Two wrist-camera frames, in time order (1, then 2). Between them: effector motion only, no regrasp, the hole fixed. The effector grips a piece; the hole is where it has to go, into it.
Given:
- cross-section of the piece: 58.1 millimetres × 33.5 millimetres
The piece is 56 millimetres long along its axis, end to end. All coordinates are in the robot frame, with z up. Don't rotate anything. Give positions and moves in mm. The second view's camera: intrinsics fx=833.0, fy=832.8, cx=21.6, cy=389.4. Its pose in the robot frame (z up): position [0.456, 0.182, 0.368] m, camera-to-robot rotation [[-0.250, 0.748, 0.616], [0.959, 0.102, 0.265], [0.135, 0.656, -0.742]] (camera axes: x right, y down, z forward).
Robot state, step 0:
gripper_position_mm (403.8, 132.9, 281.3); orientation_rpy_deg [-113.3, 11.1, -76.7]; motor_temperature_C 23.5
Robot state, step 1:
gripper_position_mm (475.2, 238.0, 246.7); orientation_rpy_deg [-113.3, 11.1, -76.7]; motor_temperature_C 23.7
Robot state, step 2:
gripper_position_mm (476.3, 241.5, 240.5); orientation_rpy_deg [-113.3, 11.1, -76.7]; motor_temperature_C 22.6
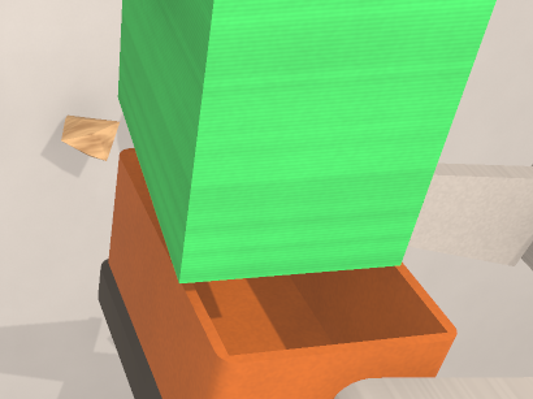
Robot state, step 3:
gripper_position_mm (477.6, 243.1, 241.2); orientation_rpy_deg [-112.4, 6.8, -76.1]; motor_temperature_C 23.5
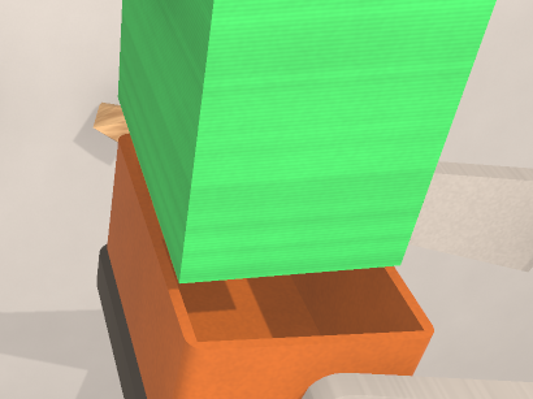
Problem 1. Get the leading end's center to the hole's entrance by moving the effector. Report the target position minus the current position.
(5.1, 2.4, 7.9)

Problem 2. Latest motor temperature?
23.5 C

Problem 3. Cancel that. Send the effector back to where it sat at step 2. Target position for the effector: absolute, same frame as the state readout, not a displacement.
(476.3, 241.5, 240.5)
